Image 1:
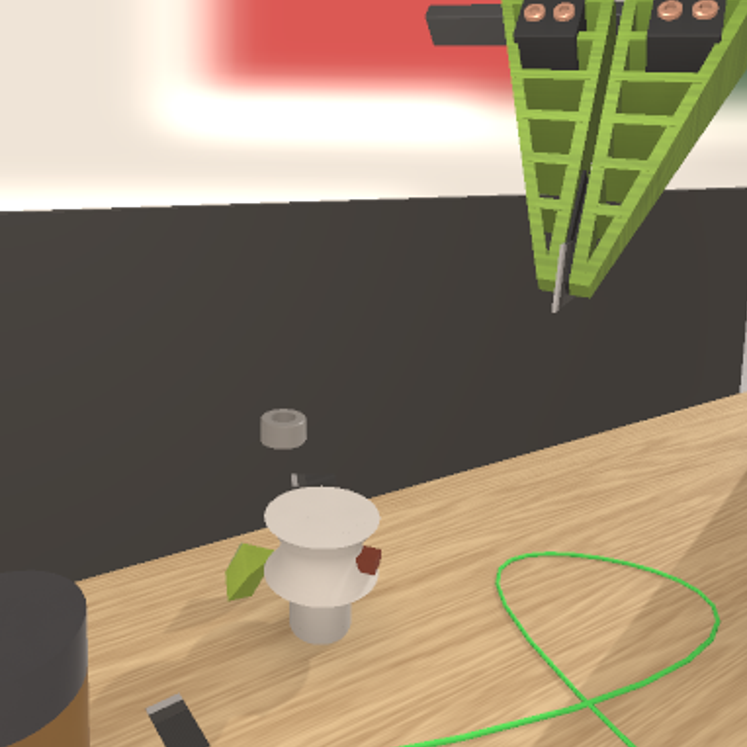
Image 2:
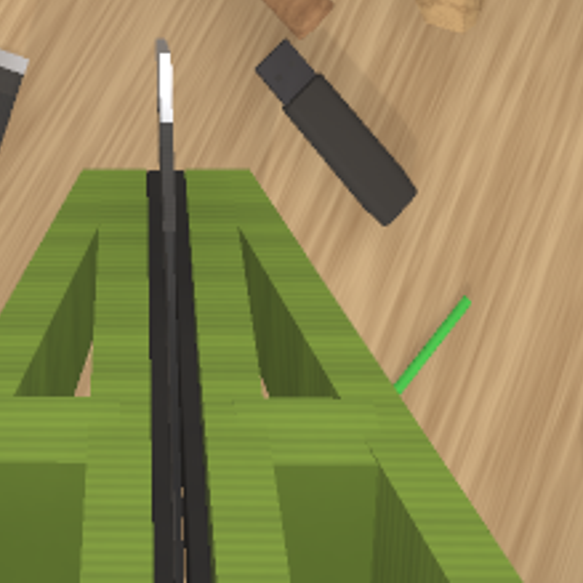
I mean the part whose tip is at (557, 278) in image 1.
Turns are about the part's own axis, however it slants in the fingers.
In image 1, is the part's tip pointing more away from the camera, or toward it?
Toward
